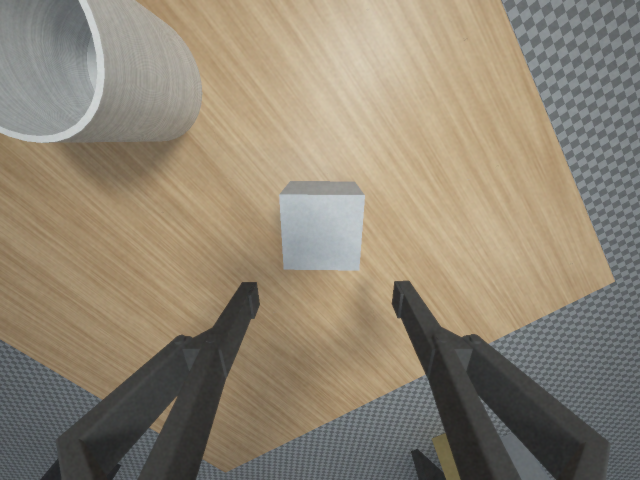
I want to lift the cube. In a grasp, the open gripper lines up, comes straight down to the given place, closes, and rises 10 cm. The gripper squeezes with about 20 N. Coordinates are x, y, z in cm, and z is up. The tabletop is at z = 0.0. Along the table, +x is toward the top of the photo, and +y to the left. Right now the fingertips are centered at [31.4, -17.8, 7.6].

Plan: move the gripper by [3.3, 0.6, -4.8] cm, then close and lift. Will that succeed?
Yes

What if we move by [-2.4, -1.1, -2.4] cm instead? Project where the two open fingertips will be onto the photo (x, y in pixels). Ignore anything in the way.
[282, 300] and [395, 300]

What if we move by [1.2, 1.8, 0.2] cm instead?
[228, 279] and [368, 278]

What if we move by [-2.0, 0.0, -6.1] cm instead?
[276, 273] and [373, 272]

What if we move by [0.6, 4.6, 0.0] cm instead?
[190, 285] and [324, 284]
